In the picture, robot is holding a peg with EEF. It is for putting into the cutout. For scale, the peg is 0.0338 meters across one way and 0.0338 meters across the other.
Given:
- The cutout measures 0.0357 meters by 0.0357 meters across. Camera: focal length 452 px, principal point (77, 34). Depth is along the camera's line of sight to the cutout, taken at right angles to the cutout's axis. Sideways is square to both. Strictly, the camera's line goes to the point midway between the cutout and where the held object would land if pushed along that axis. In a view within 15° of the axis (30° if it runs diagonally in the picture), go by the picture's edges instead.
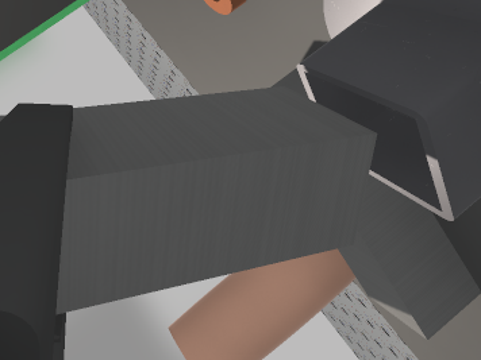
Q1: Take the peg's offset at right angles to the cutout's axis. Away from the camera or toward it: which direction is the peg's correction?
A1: Toward the camera.

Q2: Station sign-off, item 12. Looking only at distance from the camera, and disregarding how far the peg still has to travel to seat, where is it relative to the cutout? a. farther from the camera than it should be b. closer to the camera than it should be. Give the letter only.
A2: a
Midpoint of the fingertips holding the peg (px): (45, 176)
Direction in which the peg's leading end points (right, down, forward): [0.96, -0.05, 0.28]

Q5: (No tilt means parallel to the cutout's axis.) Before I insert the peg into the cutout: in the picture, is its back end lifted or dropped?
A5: Lifted

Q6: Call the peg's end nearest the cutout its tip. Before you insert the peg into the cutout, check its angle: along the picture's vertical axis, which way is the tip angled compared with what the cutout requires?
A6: Down

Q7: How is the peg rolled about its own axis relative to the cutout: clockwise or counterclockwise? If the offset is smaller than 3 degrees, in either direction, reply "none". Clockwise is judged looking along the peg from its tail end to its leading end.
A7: none
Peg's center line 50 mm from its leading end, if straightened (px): (184, 262)
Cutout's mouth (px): (368, 136)
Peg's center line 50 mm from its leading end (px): (165, 183)
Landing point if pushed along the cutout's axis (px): (354, 128)

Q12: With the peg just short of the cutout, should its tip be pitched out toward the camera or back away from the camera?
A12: Out toward the camera

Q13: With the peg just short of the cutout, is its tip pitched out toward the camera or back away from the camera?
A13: Back away from the camera
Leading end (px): (316, 158)
